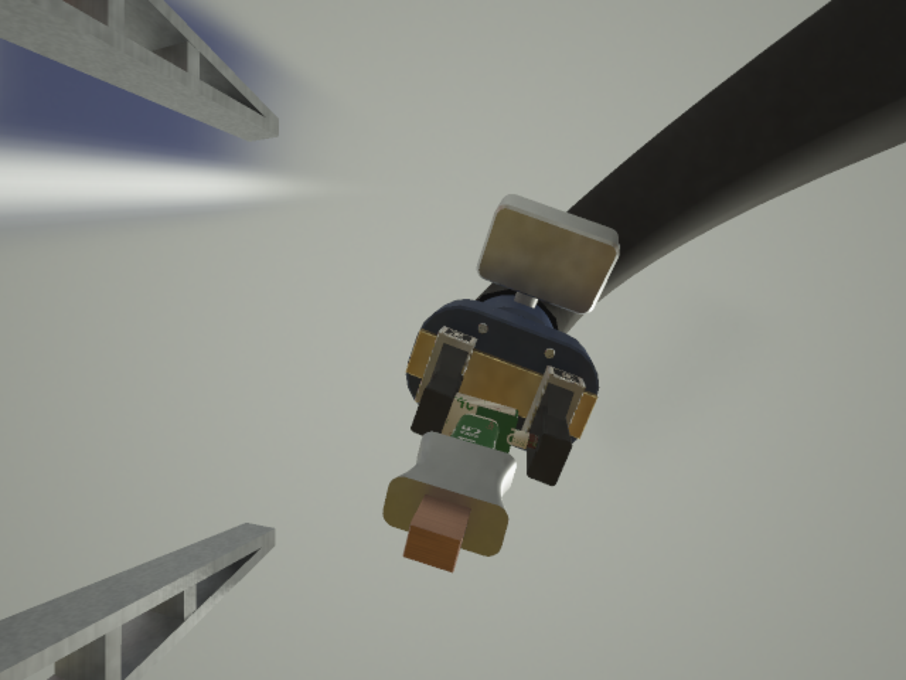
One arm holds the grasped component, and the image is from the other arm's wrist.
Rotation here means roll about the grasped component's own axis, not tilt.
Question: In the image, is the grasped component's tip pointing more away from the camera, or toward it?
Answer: Toward
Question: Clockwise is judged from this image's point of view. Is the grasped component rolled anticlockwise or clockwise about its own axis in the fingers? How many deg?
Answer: Anticlockwise, 6 degrees
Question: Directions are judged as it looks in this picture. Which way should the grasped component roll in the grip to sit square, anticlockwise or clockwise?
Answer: Clockwise
